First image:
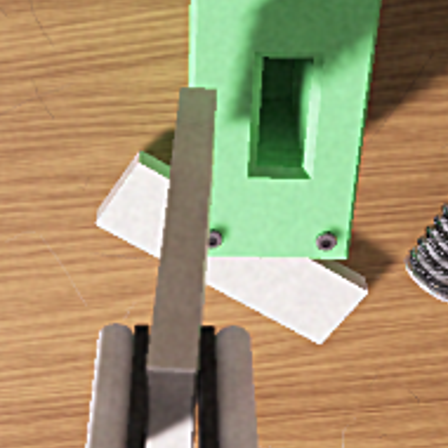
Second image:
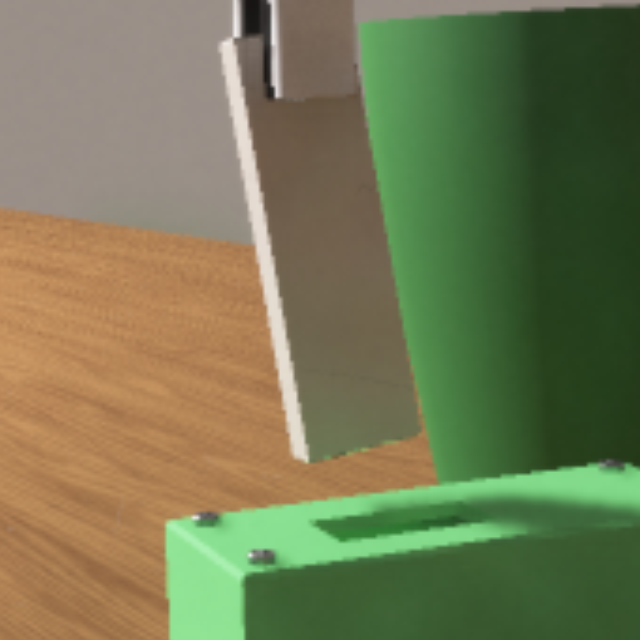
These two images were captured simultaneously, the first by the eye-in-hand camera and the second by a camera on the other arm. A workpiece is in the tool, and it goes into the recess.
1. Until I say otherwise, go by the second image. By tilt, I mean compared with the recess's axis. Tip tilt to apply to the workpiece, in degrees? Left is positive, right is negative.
+8°
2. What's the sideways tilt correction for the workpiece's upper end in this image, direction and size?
Right, 8°
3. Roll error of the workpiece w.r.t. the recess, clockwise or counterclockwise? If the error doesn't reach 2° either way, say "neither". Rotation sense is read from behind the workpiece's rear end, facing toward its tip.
neither
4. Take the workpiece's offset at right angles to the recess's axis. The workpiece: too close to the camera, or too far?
Too far
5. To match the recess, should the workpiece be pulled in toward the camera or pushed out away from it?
Pulled in
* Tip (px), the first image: (197, 133)
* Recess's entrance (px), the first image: (284, 118)
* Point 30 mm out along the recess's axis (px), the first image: (296, 194)
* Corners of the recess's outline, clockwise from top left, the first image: (263, 60), (314, 62), (304, 171), (256, 170)
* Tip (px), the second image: (358, 446)
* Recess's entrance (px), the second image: (403, 520)
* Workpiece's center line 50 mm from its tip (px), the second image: (307, 161)
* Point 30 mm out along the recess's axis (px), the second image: (395, 337)
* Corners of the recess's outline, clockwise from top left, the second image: (321, 523), (455, 504), (484, 518), (347, 537)
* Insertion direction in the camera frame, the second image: [0.05, 1.00, 0.03]
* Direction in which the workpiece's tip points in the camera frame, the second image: [0.18, 0.98, 0.02]
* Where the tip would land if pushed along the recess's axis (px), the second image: (360, 496)
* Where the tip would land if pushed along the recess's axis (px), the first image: (197, 113)
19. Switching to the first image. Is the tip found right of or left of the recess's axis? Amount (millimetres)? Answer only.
Left, 17.3 mm
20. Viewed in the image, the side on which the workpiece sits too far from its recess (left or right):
Left
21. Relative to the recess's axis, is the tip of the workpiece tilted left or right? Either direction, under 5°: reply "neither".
neither
